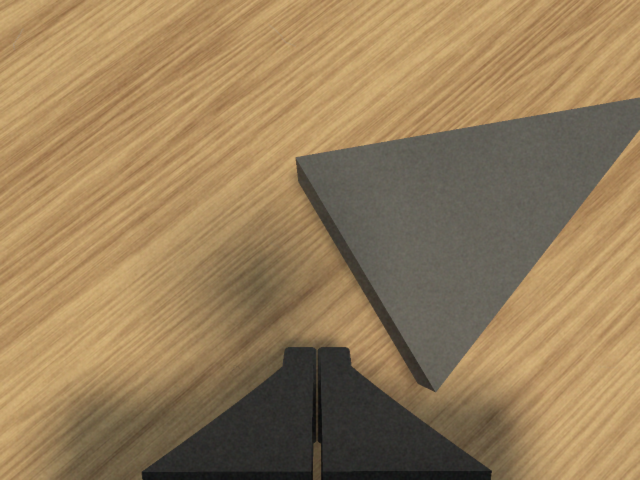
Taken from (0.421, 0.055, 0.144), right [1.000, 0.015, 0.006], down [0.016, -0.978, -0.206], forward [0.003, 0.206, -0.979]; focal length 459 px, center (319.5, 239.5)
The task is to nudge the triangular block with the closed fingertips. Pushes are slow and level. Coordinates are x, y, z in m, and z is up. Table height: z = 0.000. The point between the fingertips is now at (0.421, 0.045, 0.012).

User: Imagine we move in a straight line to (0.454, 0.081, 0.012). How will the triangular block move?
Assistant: It slides along with almost no turn.

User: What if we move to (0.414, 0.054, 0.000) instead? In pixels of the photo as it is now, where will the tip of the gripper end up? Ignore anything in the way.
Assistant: (293, 342)

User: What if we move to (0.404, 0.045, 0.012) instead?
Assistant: (256, 375)

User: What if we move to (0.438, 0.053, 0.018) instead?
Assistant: (381, 347)

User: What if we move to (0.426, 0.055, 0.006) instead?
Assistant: (333, 337)
